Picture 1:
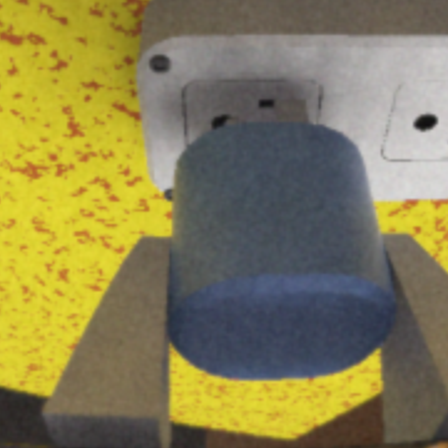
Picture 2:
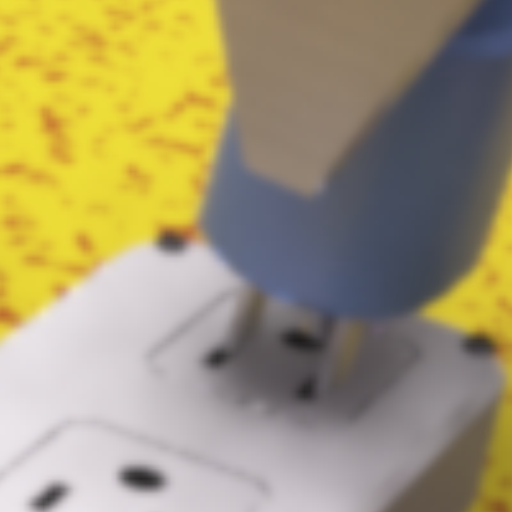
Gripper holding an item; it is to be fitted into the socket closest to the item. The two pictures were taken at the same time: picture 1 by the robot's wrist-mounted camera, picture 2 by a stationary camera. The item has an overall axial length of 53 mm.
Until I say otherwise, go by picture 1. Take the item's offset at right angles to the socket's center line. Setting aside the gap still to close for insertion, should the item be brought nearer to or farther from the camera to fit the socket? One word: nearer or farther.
farther

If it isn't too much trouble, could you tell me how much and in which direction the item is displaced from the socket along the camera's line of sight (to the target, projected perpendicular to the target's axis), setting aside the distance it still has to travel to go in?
2.9 mm toward the camera

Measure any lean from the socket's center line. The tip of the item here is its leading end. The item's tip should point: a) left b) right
b

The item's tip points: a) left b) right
a

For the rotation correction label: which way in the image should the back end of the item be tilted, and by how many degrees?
Left, 2°

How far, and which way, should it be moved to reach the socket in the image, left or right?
2.6 mm left

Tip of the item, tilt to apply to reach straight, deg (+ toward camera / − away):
6°

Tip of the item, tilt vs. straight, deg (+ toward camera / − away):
-6°

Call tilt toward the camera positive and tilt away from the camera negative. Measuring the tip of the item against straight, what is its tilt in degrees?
-6°
